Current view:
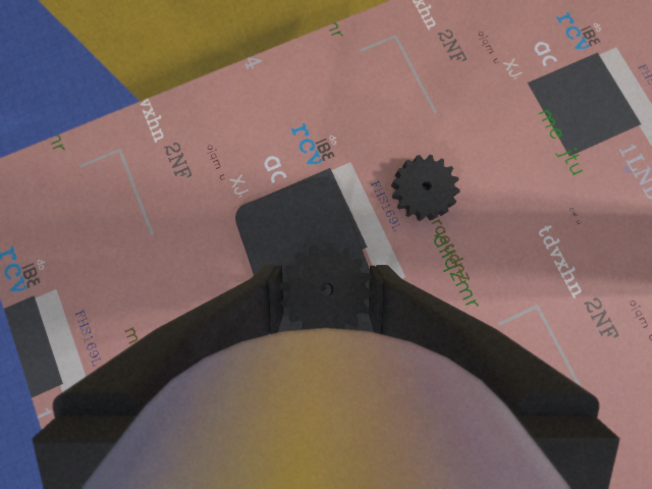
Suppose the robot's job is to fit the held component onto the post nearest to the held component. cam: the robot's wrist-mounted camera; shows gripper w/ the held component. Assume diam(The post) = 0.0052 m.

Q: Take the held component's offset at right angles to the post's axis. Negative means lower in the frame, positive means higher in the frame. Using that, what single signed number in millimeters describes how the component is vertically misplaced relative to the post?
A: -1.8 mm

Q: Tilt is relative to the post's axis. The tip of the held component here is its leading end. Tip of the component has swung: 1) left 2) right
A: 1

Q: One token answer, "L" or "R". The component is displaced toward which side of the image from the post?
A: R
